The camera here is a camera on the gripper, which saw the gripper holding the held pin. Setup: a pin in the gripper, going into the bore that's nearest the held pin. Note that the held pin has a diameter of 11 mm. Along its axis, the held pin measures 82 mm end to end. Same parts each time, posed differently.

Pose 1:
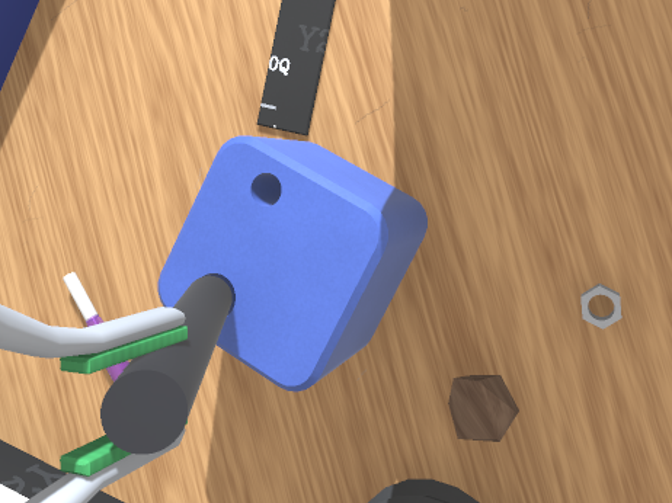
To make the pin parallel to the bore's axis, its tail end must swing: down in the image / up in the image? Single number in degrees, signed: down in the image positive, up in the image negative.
-8
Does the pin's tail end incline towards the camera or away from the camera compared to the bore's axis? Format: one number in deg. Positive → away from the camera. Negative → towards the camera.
-23

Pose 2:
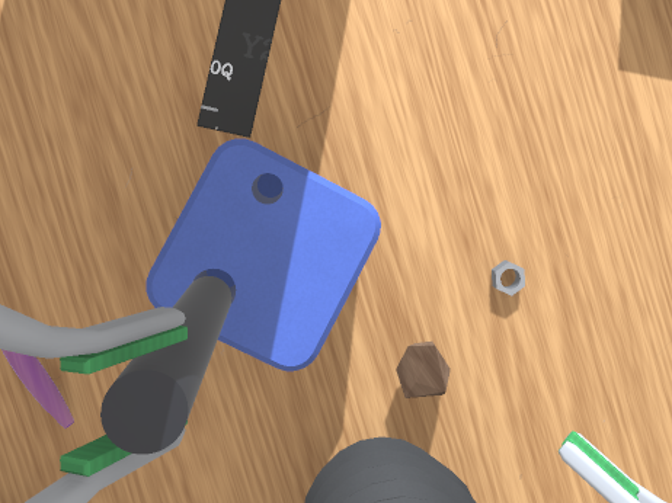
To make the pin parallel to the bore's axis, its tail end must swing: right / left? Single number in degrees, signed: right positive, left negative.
0
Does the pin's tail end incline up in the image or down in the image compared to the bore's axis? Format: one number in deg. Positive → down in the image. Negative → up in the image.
0

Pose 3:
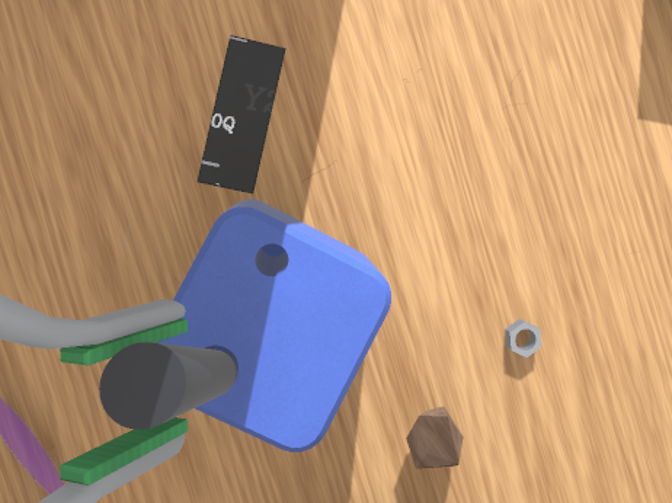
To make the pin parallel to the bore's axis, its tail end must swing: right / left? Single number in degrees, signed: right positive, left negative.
+6
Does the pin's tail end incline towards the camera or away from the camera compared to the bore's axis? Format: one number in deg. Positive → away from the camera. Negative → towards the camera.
-14

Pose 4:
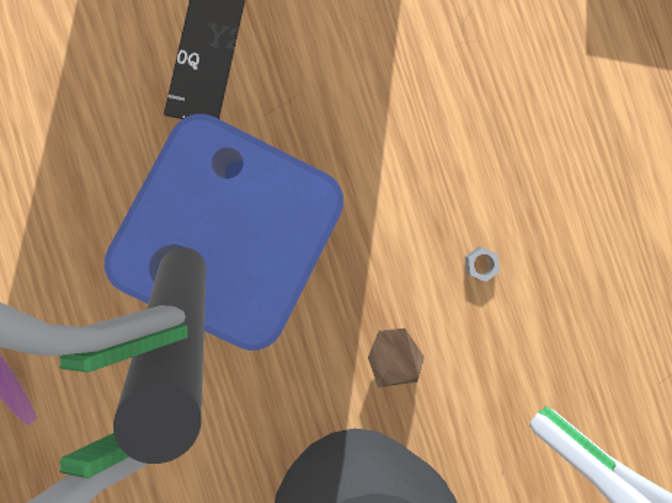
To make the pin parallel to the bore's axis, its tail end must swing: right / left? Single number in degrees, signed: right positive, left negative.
-6
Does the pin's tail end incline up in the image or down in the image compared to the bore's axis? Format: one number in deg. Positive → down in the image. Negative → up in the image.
+10

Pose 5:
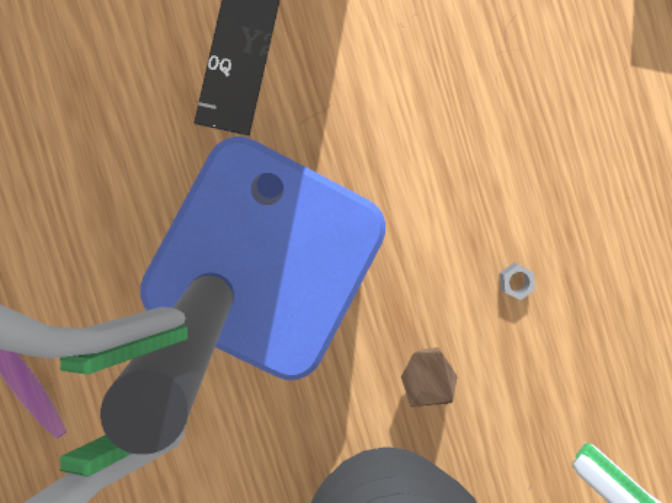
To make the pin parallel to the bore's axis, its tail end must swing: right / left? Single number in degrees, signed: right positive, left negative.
0
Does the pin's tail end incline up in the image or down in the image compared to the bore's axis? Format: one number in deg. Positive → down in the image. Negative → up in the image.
0

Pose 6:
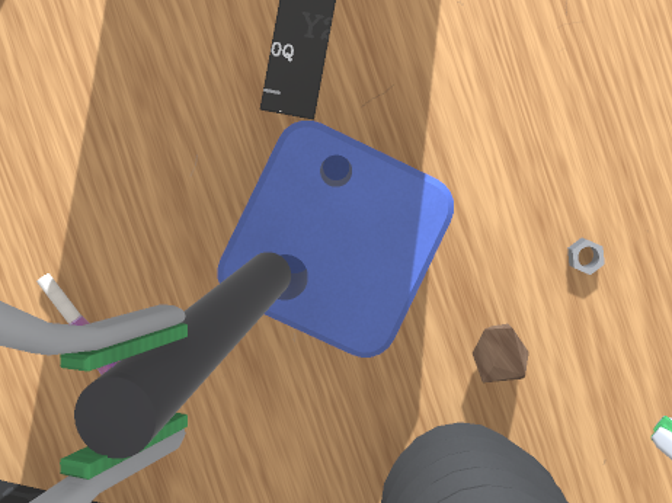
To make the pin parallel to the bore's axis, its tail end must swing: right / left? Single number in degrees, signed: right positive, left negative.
+9
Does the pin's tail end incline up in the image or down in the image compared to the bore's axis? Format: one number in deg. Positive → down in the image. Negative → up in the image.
+3

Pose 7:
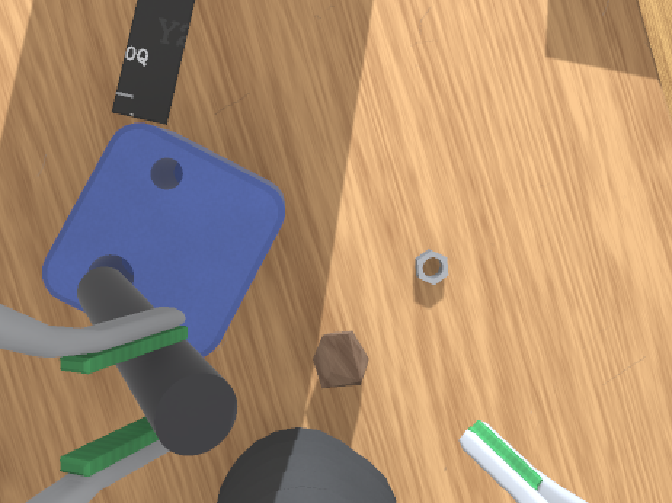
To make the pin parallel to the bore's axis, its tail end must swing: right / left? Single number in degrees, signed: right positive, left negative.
-21
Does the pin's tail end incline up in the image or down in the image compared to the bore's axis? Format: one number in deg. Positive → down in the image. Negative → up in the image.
+3

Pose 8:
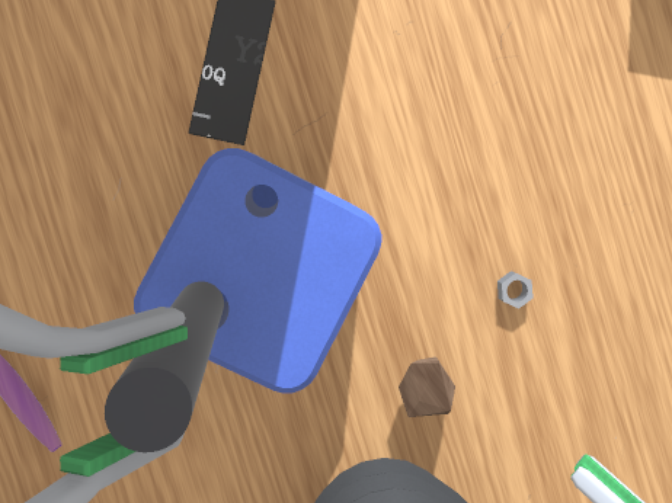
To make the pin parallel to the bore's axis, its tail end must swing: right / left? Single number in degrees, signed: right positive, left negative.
-2
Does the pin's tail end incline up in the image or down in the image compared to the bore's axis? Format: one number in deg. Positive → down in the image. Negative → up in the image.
-1
